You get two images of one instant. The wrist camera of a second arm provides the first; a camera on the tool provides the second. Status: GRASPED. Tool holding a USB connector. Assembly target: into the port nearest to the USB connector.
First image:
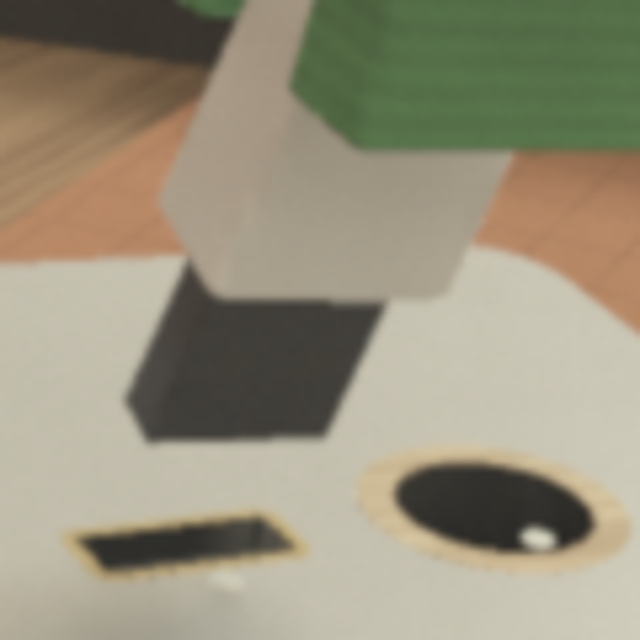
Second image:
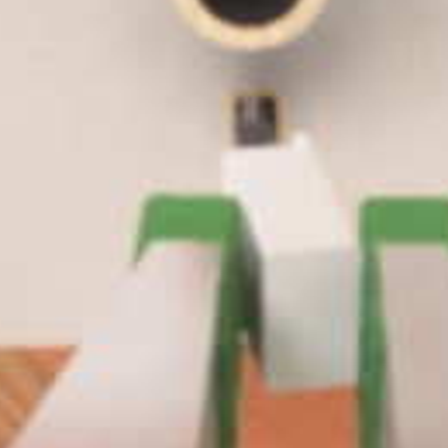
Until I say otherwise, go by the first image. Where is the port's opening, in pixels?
[187, 544]
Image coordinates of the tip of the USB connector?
[225, 422]
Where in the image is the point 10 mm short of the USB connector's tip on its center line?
[288, 282]
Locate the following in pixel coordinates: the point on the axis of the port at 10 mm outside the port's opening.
[231, 388]
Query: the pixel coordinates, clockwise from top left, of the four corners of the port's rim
[72, 537], [263, 515], [300, 551], [107, 576]
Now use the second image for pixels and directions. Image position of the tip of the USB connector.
[250, 167]
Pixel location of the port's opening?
[257, 143]
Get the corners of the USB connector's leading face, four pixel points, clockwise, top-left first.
[231, 122], [269, 119], [269, 211], [232, 215]
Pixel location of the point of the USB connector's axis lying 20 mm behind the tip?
[281, 243]
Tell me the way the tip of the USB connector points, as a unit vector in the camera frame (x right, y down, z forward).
[-0.18, -0.43, 0.89]
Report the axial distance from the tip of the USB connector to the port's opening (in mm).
7.6
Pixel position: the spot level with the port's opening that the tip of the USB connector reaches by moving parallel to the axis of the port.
[252, 139]
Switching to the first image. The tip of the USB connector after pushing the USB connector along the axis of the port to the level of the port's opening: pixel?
[192, 539]
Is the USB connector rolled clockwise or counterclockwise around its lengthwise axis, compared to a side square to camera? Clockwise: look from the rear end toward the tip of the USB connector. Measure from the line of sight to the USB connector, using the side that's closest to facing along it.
Counterclockwise
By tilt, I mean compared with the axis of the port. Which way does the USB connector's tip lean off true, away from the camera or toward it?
Away
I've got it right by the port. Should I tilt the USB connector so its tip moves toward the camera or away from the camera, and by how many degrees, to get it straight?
Tip toward the camera, 8°
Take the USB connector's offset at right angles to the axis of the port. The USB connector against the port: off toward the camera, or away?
away
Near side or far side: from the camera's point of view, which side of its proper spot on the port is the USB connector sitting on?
Far side
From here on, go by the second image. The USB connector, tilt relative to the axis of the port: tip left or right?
Left
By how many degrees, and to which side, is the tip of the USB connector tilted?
11° to the left
